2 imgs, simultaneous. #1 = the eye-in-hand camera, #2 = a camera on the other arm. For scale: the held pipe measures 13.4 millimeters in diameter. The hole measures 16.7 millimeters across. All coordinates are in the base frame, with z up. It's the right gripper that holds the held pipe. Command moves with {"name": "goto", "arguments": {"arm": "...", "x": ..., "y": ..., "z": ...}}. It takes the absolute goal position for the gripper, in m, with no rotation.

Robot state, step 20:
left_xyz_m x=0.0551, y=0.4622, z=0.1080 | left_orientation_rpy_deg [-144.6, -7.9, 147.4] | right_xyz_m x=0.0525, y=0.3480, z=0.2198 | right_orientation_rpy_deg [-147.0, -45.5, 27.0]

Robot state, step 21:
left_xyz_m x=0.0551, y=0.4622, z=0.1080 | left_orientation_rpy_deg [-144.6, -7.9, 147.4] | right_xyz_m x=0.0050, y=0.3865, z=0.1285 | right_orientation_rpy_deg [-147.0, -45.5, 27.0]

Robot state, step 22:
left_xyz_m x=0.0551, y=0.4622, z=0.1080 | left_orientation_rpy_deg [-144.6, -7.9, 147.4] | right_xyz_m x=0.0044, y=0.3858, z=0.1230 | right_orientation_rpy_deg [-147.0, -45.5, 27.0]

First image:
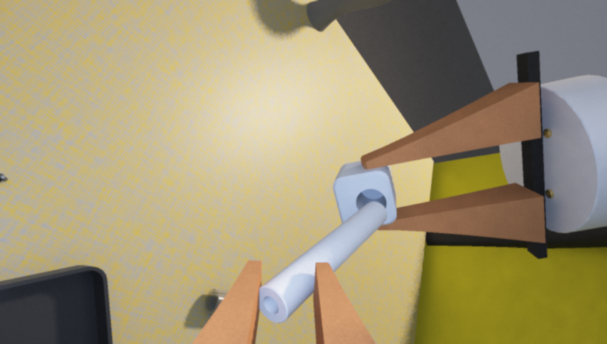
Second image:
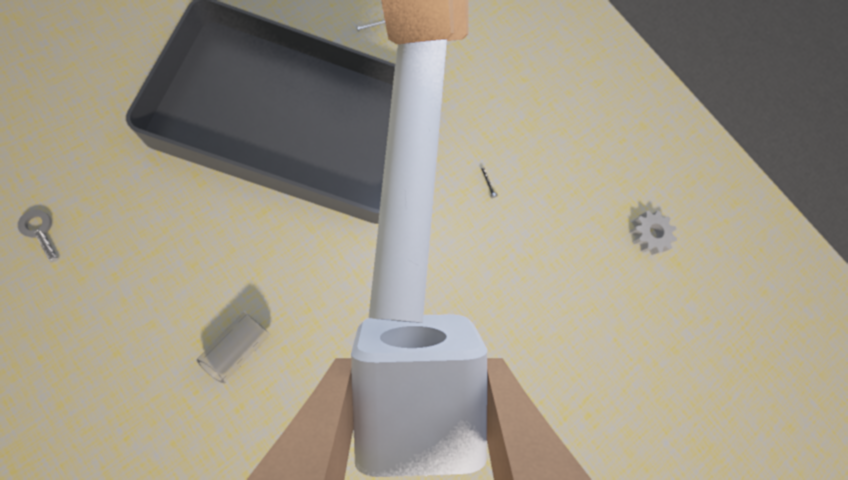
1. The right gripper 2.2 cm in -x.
{"name": "goto", "arguments": {"arm": "right", "x": -0.0176, "y": 0.3858, "z": 0.1230}}
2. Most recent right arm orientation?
[-147.0, -45.5, 27.0]
